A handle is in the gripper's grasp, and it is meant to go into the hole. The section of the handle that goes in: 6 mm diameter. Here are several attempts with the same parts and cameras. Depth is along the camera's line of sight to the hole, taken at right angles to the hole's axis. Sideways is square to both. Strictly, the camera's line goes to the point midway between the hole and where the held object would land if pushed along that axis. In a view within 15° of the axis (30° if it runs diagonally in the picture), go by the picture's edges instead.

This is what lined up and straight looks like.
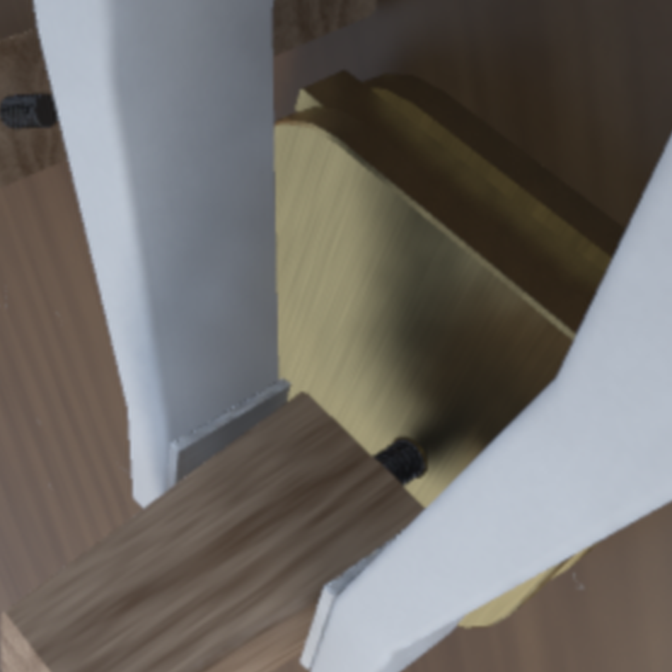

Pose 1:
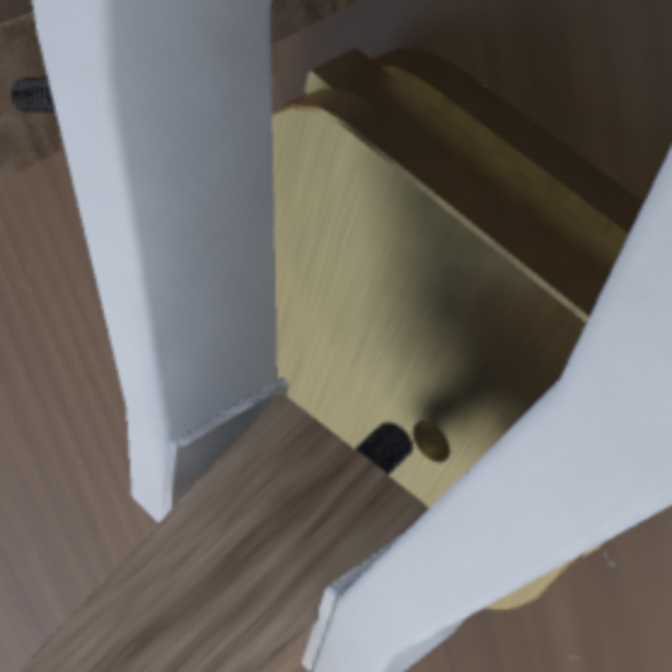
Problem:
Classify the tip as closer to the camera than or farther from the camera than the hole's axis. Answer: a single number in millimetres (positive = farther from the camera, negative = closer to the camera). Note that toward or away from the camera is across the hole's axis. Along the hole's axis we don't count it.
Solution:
1.3

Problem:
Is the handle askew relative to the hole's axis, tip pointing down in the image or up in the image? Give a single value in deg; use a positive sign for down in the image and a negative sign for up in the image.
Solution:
-7

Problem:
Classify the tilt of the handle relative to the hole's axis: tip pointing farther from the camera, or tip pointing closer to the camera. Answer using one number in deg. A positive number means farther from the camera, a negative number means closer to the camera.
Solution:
0
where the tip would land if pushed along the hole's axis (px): x=412, y=427

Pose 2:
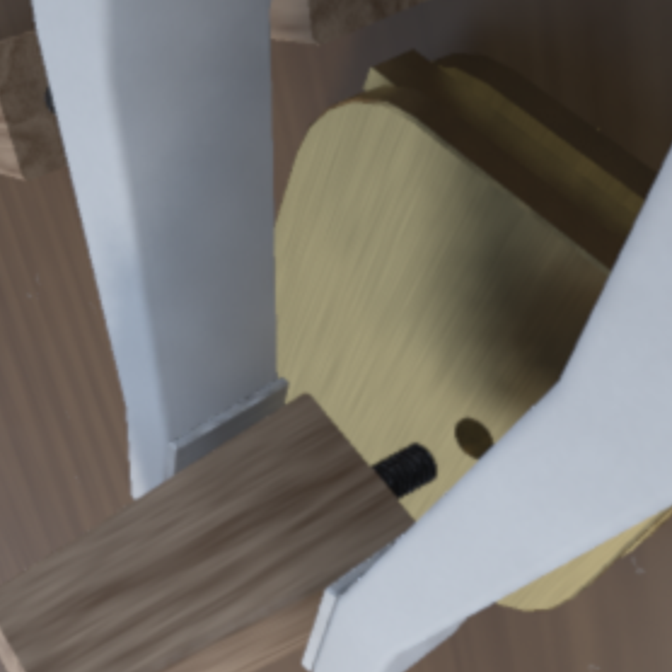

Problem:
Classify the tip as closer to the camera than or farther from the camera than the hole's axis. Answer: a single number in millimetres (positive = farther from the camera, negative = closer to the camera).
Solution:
0.4

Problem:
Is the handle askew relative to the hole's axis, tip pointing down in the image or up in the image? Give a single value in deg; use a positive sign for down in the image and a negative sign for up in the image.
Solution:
5

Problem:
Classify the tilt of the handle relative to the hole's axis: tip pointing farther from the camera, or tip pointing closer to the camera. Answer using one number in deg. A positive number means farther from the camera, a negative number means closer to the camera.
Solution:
-8
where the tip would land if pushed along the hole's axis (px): x=466, y=432

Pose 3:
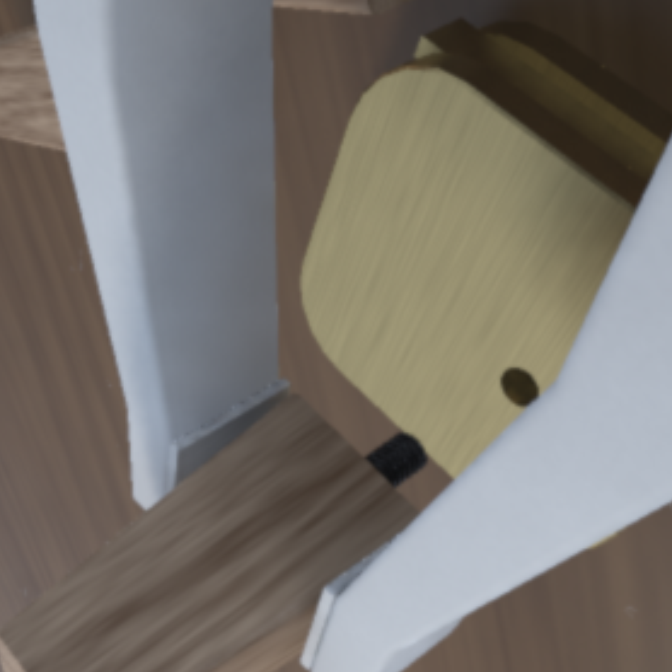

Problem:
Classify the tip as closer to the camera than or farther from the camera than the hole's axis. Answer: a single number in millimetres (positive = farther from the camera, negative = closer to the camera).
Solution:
-2.2

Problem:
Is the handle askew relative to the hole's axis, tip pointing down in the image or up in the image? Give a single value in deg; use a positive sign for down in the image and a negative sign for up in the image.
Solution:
-1

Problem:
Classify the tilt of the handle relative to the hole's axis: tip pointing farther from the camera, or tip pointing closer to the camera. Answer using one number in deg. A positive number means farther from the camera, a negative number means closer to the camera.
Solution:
-5
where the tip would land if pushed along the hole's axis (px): x=523, y=373

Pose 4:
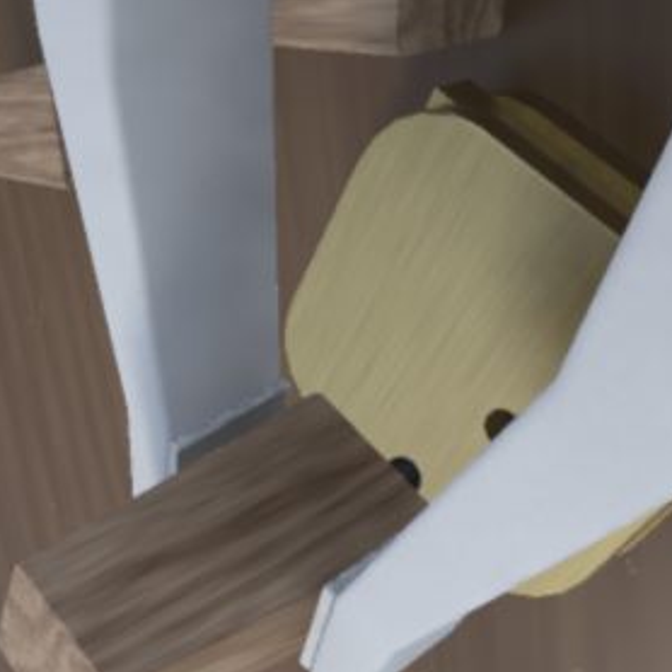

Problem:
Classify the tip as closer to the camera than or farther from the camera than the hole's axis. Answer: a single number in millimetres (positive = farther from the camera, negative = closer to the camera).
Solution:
0.7

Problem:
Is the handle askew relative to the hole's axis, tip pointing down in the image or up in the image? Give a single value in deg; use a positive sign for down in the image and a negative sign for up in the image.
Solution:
1

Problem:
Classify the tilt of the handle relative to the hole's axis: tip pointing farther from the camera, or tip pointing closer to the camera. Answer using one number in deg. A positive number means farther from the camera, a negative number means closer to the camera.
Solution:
-1
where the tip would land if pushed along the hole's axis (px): x=495, y=424

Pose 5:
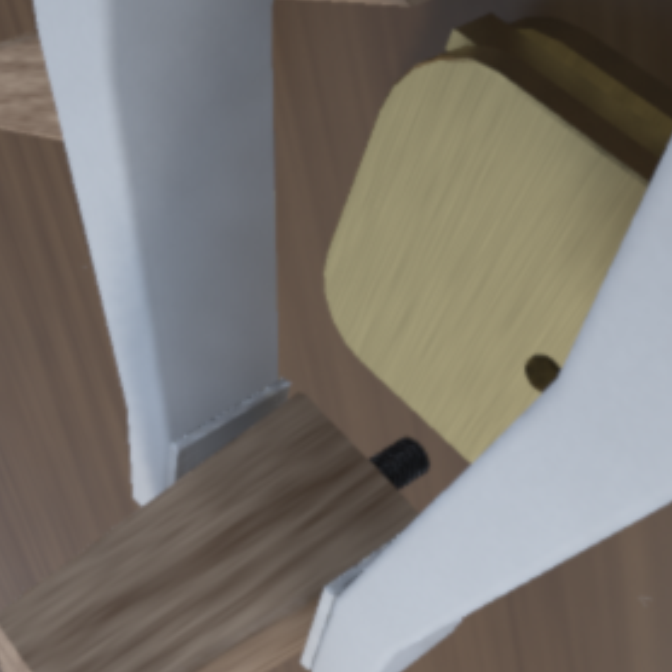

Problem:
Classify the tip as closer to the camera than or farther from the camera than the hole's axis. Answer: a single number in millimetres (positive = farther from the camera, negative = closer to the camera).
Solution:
-2.4

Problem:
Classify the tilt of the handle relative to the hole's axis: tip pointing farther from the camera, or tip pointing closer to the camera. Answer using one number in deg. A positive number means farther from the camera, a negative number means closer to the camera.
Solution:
-5
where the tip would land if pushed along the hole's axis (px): x=551, y=362

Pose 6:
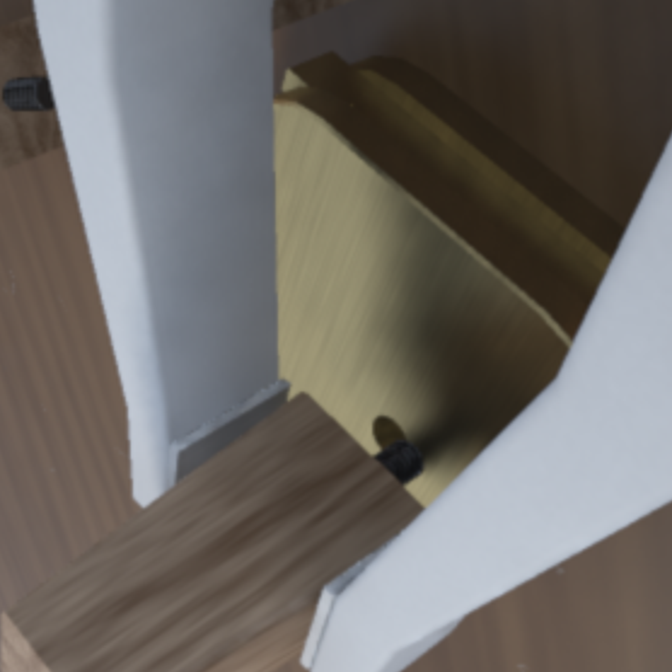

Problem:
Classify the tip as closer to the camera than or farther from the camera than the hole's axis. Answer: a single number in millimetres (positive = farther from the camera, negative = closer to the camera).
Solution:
-1.3

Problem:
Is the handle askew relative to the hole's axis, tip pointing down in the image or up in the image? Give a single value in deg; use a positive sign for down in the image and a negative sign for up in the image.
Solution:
-2

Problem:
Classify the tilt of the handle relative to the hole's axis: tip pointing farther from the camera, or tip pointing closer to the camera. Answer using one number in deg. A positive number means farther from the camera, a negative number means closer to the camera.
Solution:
1
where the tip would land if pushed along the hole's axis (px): x=409, y=457

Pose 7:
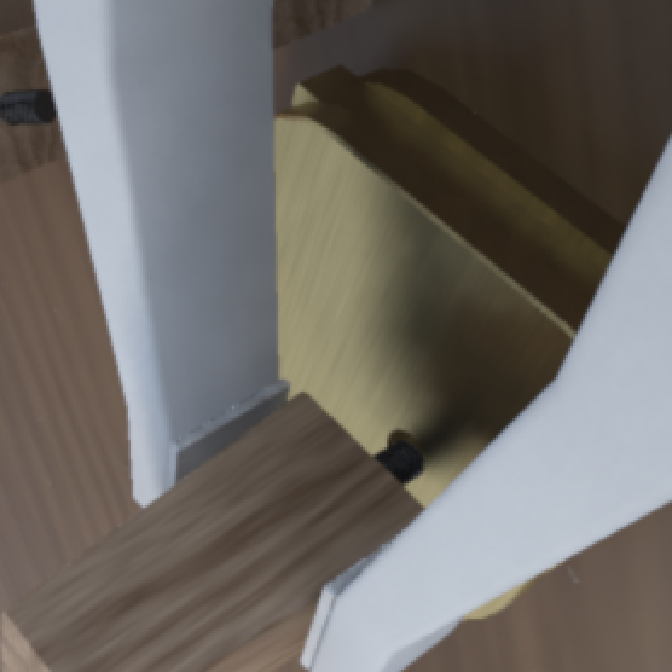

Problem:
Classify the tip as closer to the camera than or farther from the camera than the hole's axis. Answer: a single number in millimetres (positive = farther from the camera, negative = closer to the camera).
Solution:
-0.5

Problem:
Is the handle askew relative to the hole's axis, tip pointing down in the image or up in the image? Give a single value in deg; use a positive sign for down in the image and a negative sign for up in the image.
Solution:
0

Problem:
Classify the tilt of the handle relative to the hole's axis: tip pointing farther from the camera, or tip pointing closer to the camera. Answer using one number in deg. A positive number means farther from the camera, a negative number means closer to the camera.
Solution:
0
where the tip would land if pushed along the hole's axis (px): x=411, y=455
